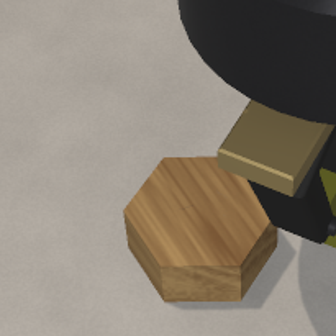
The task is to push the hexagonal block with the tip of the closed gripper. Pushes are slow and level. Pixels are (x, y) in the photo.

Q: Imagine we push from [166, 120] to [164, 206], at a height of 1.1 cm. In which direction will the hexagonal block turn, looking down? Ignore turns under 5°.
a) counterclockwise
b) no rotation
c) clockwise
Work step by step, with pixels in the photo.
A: In the photo, it goes mostly down.
The center of mass is at [202, 228]. Projected to the push's height, it's at [201, 222].
The push's line passes left of the center of mass.
Pushing down, left of the center of mass, turns it counterclockwise.
Answer: a
